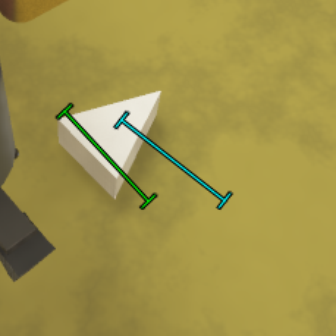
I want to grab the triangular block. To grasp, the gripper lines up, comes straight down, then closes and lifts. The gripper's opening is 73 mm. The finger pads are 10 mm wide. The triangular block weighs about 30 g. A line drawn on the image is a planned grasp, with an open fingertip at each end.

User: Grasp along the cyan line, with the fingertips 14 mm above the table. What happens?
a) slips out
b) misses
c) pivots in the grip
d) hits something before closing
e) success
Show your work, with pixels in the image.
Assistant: Open fingertips: (121, 120) and (224, 200)
Way in: a finger hits the triangular block at (127, 104).
Answer: d
